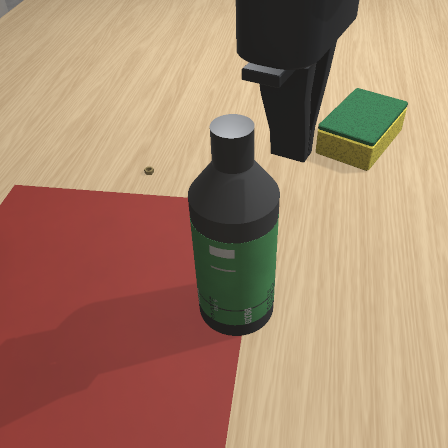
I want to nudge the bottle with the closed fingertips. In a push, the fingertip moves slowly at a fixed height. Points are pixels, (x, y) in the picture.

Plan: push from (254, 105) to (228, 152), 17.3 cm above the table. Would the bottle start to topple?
Yes.
